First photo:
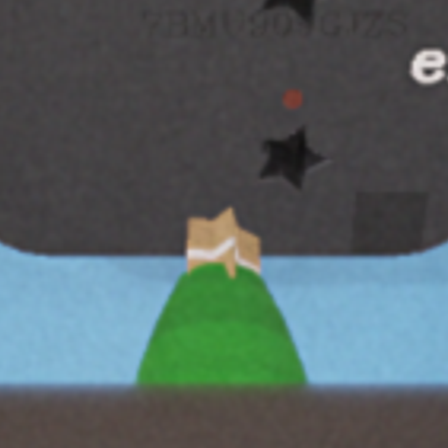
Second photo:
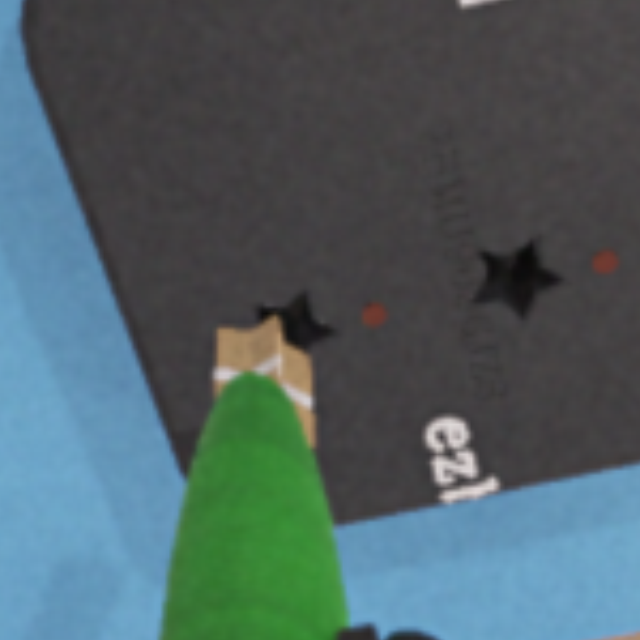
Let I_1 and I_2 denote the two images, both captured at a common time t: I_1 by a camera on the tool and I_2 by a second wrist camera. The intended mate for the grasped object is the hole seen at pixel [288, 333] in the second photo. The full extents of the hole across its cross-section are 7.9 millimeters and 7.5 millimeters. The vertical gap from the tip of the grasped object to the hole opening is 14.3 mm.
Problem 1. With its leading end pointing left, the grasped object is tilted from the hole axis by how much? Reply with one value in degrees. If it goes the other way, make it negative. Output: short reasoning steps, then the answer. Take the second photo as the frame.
Leading end at [258, 353]
30 mm back along its center line: [259, 627]
If it were straight, that would be at [259, 627]
The difference has a component of 0.0 px left
At about 16.66 px/mm, that's 0.0 / 16.66 = 0.0 mm
Its rear end leans asin(0.0 / 30) = 0° that way
Answer: 0
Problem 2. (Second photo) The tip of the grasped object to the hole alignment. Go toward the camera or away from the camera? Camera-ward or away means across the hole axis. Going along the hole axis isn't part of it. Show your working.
The second photo: leading end at [258, 353], hole at [288, 333]
The first photo: leading end at [220, 236], hole at [289, 160]
Let g be the gap along the axis, d the offset away from the second photo's camera, and s the offset to the right in the second photo
s ≈ -2.4 mm
In the second photo it looks 1.5 mm out along the axis: 0.54 g + 0.84 d + 0.01 s = 1.5
In the first photo it looks -7.6 mm across the axis (right is positive): 0.93 d + 0.36 s = -7.6
Solving: g = 14.1 mm, d = -7.2 mm
Answer: away
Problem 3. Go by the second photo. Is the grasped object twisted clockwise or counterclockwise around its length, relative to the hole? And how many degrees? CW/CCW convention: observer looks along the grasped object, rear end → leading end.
0°
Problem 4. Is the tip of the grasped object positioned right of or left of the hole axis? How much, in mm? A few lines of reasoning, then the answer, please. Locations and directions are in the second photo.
Leading end at [258, 353], hole at [288, 333]
Gap along the axis ≈ 14.3 mm
Pushed straight in, it lands at [258, 257]
Its miss has a component of 28.8 px left
Scale that way ≈ 12.09 px/mm
Offset = 28.8 / 12.09 = 2.4 mm
Answer: 2.4 mm left
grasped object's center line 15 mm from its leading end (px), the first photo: [220, 328]
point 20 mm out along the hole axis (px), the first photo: [300, 264]
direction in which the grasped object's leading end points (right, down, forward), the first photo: [0.00, -0.62, 0.78]
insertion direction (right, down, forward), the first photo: [0.00, -0.62, 0.78]
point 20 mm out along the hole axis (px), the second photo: [292, 477]
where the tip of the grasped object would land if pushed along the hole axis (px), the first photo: [219, 164]
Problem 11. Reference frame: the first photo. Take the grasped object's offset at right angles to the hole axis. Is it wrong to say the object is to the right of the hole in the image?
Yes
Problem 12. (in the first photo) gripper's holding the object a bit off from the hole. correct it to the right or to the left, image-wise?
to the right
